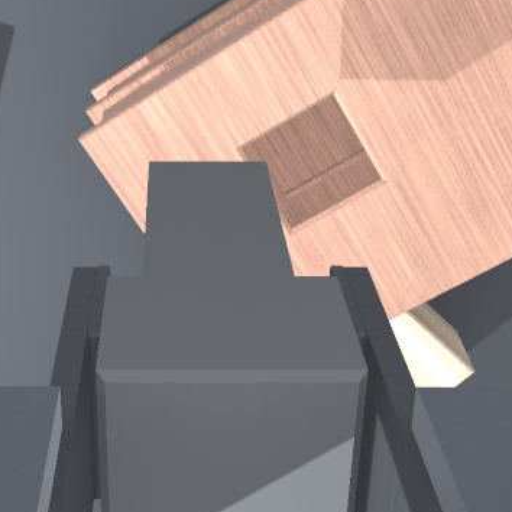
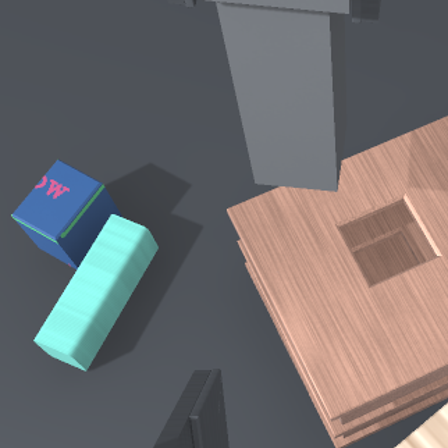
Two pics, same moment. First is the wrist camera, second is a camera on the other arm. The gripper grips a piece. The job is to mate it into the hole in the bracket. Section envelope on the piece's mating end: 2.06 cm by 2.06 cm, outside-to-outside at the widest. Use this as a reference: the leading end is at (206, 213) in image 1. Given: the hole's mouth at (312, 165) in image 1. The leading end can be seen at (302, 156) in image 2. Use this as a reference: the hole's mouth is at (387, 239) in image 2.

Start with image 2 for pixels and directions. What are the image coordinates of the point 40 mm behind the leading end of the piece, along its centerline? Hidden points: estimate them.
(287, 28)

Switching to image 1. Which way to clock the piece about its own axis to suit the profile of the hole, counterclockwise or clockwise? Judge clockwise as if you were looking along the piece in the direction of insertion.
counterclockwise

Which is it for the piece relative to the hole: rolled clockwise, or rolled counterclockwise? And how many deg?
clockwise, 32°

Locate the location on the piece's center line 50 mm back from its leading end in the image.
(217, 345)

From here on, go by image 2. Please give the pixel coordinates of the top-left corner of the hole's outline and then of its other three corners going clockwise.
(338, 224), (403, 196), (437, 254), (371, 284)

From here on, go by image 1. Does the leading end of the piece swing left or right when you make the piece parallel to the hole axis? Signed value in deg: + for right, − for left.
1

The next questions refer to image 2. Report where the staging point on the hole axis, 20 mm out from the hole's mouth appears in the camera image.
(389, 201)

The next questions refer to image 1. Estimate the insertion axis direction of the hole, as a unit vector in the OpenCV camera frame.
[0.02, -0.49, 0.87]

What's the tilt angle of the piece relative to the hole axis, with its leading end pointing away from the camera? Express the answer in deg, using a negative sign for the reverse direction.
2

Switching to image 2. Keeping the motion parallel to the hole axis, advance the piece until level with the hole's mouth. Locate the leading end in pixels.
(311, 223)

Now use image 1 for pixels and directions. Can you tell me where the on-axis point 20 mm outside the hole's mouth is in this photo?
(323, 202)

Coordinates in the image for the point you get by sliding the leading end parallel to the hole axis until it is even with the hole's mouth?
(203, 152)

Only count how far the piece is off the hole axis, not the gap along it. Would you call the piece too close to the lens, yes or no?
Yes

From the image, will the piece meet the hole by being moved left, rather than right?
No

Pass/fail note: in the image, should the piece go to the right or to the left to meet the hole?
To the right

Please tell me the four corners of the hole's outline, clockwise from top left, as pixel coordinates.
(241, 149), (334, 95), (382, 180), (292, 230)

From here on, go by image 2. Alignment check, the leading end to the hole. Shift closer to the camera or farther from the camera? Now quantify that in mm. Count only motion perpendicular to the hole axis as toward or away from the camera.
closer, 6.4 mm
